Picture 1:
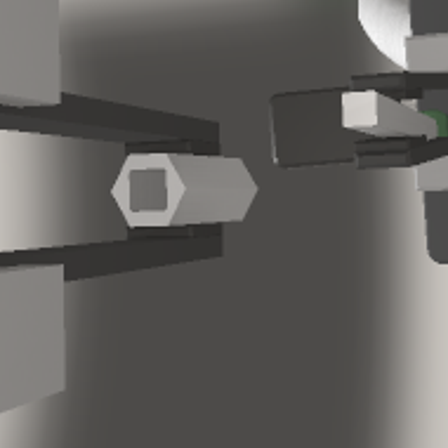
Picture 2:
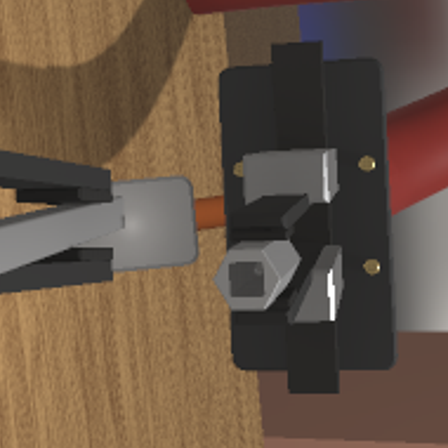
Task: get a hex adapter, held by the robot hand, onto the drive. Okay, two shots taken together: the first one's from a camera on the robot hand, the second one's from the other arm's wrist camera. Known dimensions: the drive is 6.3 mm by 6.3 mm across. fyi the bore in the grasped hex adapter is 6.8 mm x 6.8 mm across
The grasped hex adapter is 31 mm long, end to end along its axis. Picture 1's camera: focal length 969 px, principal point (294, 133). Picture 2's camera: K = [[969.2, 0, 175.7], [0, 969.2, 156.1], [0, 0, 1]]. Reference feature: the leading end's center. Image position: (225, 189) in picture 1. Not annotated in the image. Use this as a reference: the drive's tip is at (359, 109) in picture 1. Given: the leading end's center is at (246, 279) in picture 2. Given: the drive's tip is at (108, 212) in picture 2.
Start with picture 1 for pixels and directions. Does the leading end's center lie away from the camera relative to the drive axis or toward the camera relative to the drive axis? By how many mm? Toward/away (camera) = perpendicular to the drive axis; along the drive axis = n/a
23.5 mm away
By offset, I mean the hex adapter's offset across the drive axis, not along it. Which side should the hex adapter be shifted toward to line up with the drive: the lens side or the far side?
the lens side
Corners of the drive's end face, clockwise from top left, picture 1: (342, 93), (375, 90), (377, 125), (343, 127)
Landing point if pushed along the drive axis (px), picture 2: (246, 280)
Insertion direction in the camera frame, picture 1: [0.30, 0.06, 0.95]
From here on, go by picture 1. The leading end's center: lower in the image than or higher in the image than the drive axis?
Lower
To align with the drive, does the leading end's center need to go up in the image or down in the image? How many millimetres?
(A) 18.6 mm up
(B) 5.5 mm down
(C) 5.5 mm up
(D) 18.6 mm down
A
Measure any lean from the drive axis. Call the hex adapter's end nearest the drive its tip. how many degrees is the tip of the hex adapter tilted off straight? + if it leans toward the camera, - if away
+2°
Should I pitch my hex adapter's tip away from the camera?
Yes.
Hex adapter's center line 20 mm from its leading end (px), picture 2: (263, 266)
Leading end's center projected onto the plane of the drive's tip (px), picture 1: (226, 189)
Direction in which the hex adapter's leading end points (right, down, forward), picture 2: [-0.25, 0.02, -0.97]
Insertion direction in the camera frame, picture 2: [-0.21, 0.02, -0.98]
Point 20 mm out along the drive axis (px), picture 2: (133, 205)
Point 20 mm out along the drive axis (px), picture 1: (330, 98)
